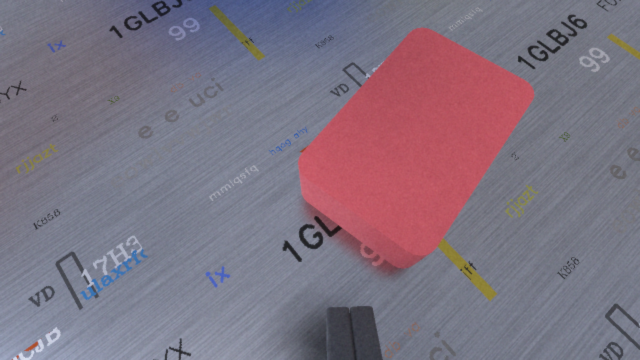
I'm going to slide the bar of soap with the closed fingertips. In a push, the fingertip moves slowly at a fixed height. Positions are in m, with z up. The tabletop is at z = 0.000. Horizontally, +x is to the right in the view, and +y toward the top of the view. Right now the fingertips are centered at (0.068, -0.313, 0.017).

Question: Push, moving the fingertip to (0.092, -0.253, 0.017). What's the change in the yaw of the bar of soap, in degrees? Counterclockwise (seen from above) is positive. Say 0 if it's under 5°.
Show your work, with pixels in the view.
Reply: The push goes from (348, 328) to (405, 163).
In the view, it goes mostly up.
The center of mass is at (413, 142). Projected to the push's height, it's at (415, 137).
The push's line passes through the center of mass.
Pushing up, through the center of mass, slides it with almost no turn.
Answer: 0
